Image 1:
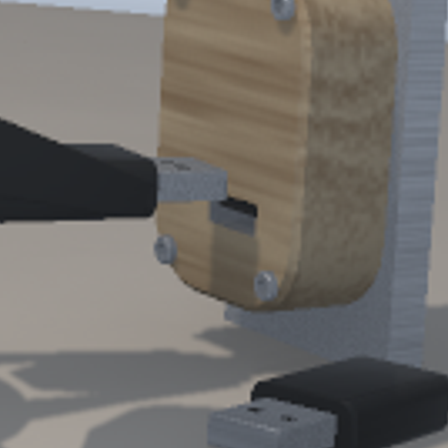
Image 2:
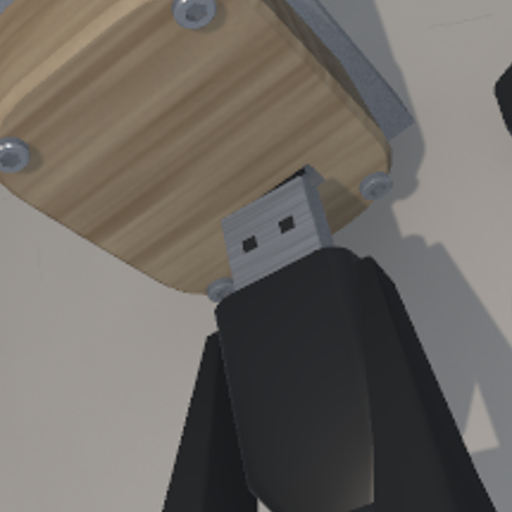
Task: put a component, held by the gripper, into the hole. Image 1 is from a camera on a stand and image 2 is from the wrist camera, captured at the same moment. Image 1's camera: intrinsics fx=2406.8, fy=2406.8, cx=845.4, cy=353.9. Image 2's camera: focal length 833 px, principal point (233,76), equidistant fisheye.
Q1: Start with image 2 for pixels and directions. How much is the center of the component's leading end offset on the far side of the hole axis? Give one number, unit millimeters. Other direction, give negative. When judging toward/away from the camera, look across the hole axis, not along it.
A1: -5.3
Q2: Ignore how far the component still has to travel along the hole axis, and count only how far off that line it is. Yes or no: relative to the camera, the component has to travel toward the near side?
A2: No
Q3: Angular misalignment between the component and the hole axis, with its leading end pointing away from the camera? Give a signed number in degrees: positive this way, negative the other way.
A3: -3
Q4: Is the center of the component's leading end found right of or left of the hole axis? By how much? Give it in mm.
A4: 1.6 mm left
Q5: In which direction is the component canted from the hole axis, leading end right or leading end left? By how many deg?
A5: 7° right
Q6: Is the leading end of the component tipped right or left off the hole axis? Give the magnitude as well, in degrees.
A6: 7° right
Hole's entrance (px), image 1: (232,213)
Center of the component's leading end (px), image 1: (209,178)
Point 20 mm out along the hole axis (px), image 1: (114,220)
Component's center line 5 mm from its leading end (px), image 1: (178,179)
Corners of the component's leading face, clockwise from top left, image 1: (192,156), (228,170), (227,200), (190,185)
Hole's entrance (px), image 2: (279,198)
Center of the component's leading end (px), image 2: (268,204)
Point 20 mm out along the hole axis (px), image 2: (331,319)
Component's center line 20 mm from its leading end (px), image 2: (304,346)
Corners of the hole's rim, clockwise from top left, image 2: (232,216), (308,163), (326,180), (252,231)
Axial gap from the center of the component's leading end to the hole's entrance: 4.5 mm
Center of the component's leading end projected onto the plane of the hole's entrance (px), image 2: (258,179)
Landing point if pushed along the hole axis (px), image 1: (235,177)
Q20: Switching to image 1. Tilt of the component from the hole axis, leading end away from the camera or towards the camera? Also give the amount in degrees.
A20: 7° towards
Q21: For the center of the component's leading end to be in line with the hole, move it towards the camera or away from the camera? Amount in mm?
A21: 1.4 mm away
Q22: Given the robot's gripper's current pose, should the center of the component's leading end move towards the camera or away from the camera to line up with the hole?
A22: Away
